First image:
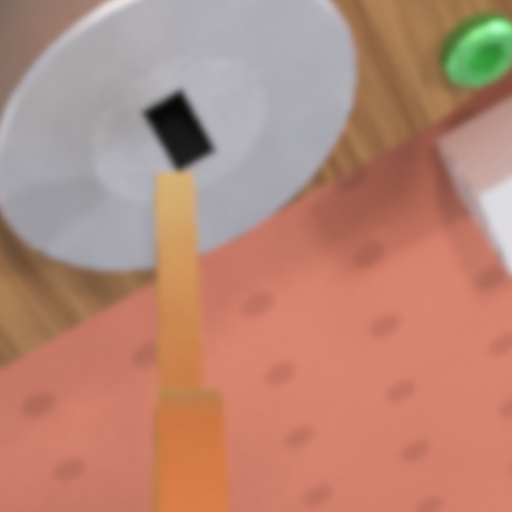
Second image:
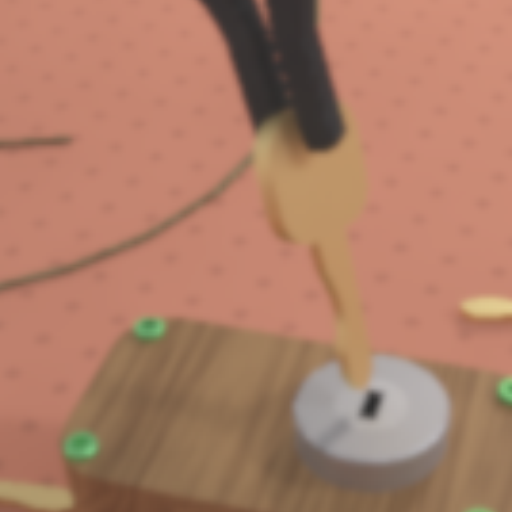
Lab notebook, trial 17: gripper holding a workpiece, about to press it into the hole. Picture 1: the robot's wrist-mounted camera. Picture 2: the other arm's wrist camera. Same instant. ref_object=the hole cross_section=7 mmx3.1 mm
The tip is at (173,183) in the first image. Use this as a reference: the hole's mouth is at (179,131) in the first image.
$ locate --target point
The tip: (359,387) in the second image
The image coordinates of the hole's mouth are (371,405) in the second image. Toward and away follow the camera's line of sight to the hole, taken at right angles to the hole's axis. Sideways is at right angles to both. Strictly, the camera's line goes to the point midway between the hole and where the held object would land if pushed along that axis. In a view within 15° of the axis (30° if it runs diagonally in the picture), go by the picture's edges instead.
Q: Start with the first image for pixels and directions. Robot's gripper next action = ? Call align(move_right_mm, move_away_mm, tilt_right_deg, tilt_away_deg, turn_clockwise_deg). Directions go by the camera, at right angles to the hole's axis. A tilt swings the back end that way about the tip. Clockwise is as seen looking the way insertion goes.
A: align(2.0, -0.2, 16, 15, -24)
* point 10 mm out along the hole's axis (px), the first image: (236,231)
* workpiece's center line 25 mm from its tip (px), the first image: (181,447)
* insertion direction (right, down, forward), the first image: [-0.31, -0.71, 0.63]
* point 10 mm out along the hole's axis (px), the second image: (372,360)
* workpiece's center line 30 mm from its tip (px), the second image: (322,216)
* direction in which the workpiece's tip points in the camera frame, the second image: [0.21, 0.88, 0.43]
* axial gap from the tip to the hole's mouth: 3.6 mm
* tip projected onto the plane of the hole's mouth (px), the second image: (359,403)
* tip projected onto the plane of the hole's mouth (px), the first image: (153,148)
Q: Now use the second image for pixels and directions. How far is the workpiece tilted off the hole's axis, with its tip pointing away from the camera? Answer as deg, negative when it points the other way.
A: -18
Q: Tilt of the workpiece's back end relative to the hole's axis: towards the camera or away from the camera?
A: away
